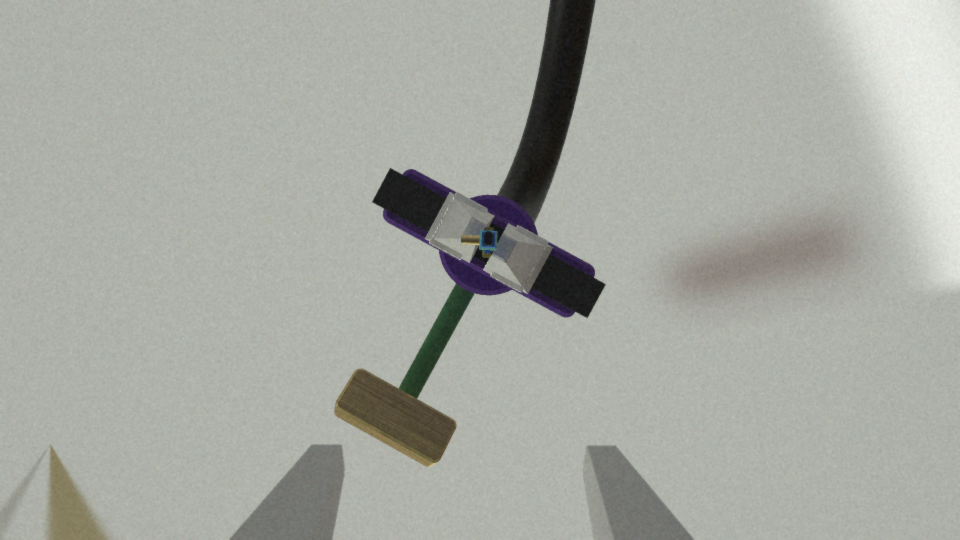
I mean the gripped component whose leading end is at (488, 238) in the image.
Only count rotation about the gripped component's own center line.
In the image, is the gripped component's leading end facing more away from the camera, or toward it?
toward
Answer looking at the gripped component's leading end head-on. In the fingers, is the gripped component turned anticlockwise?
yes
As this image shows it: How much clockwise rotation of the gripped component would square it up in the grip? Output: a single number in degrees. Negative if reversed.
25.2
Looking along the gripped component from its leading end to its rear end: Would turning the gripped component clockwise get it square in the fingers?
yes
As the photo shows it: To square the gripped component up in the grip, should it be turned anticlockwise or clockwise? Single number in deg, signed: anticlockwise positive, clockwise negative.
-25.2
